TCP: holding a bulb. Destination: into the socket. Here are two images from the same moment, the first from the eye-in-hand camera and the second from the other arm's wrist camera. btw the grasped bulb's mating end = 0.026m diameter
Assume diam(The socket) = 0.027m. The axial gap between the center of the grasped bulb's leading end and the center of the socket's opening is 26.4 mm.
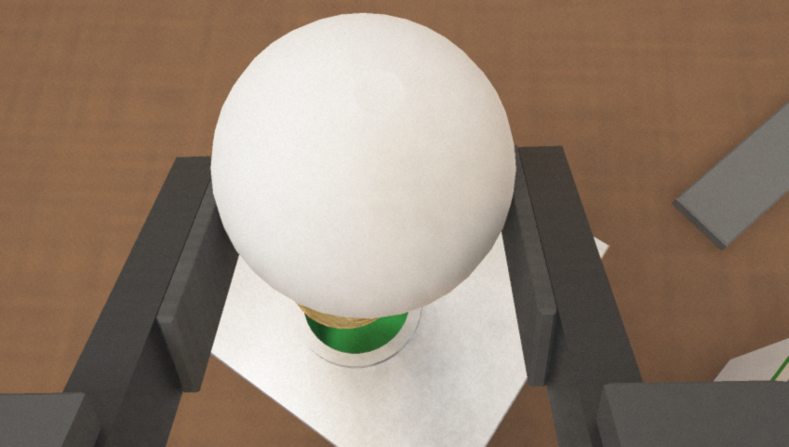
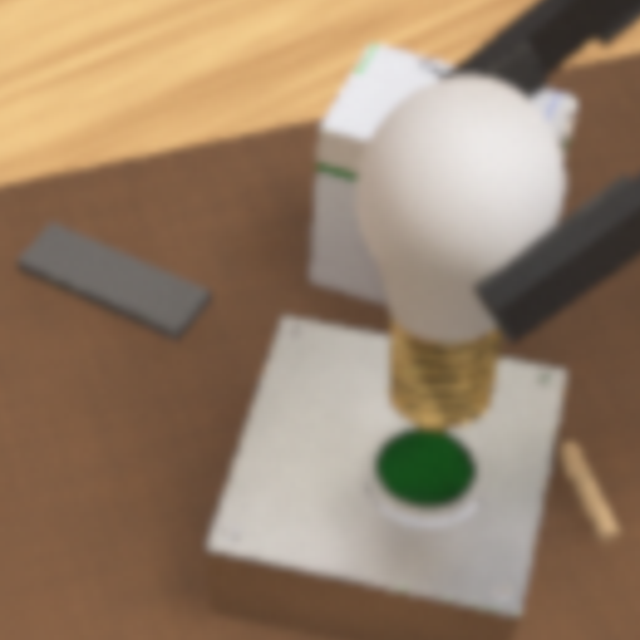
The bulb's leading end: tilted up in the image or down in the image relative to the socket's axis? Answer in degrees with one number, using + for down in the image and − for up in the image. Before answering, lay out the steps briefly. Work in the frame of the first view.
Leading end at (344, 271)
50 mm back along its center line: (362, 178)
If it were straight, that would be at (307, 178)
The difference has a component of 0.7 px up in the image
At about 6.26 px/mm, that's 0.7 / 6.26 = 0.1 mm
Its upper end leans asin(0.1 / 50) = 0° that way
Answer: 0
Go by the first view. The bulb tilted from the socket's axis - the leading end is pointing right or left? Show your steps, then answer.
Leading end at (344, 271)
50 mm back along its center line: (362, 178)
If it were straight, that would be at (307, 178)
The difference has a component of 54.9 px right
At about 6.78 px/mm, that's 54.9 / 6.78 = 8.1 mm
Its upper end leans asin(8.1 / 50) = 9° that way, so its leading end points left
Answer: left
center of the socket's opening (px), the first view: (356, 299)
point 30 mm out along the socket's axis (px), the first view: (343, 266)
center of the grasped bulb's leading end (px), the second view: (440, 397)
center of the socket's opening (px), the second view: (425, 467)
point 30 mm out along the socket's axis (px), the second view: (441, 387)
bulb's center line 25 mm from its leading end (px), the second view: (448, 308)
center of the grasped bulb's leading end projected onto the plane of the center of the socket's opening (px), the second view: (426, 467)
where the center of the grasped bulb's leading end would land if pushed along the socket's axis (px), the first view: (356, 300)
